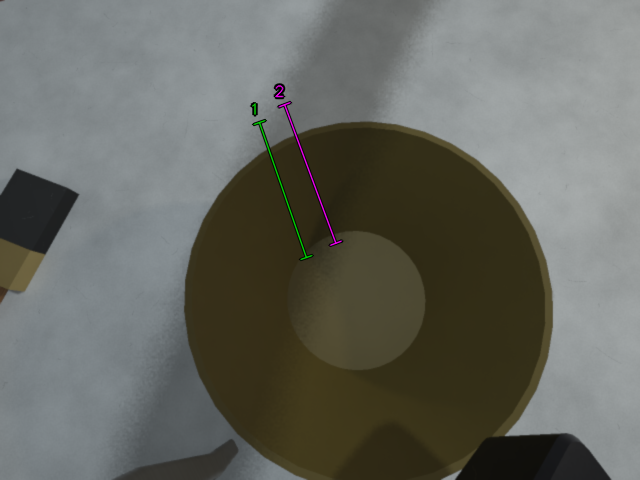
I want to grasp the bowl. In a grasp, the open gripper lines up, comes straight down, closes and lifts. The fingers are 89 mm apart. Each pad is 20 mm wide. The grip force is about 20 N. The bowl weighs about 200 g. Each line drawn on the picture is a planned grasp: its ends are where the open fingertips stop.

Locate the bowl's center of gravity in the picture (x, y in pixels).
(359, 293)
